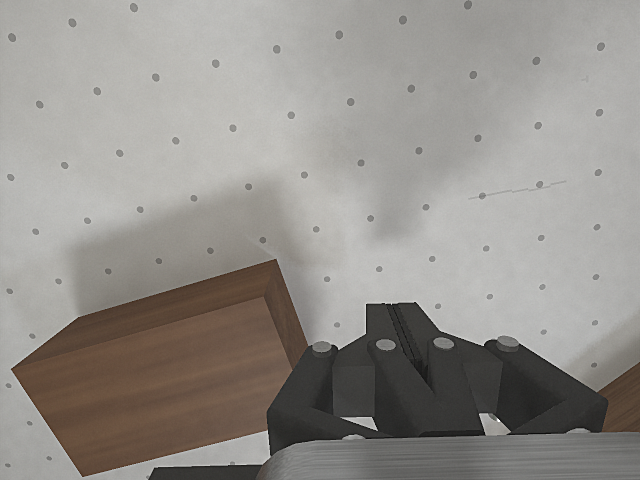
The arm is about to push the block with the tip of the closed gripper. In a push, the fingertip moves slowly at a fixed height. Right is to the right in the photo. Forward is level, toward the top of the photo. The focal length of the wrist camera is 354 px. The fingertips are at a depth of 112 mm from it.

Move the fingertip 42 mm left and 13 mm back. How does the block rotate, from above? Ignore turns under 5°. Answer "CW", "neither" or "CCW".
neither
